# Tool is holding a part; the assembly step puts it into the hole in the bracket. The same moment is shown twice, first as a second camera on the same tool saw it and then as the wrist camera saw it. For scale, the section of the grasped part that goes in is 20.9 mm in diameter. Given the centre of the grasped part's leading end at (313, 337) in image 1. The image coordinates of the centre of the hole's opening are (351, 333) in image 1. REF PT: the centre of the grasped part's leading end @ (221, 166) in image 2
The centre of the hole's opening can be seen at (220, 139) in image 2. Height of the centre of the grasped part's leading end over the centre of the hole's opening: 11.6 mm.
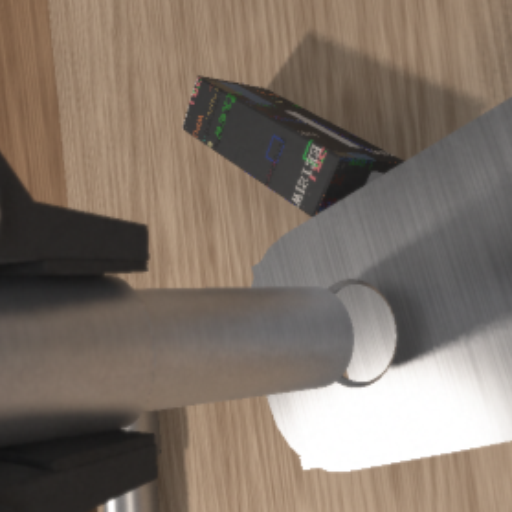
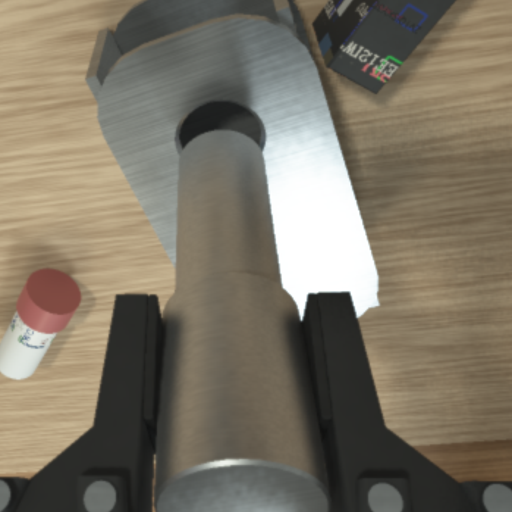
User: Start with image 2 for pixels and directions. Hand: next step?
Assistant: It's lined up and straight, so slide it straight in.
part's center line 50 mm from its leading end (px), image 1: (101, 352)
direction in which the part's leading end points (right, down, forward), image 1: [0.82, -0.04, 0.57]
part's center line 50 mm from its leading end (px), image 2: (230, 328)
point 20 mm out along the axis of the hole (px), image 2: (222, 187)
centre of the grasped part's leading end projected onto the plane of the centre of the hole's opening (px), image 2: (220, 139)
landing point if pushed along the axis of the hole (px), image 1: (351, 333)
